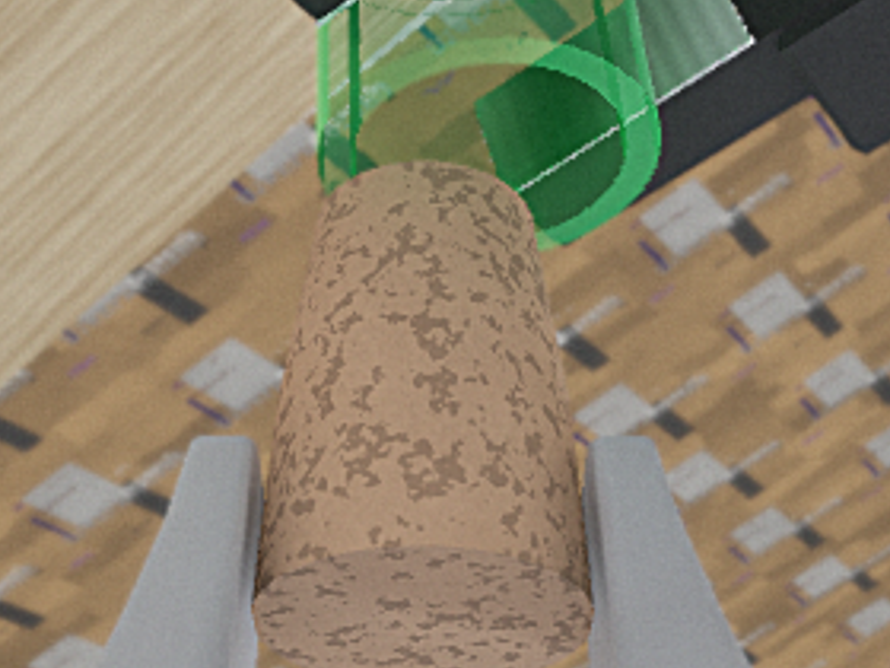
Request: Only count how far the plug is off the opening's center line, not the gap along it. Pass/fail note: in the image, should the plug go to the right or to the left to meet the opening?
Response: To the right
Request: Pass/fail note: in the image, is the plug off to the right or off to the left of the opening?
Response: Off to the left
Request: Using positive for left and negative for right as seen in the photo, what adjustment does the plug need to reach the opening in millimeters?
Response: -7 mm
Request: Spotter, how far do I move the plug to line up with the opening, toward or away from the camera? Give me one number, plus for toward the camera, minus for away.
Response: +6 mm
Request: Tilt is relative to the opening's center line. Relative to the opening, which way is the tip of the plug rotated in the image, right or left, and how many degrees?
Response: Right, 3 degrees
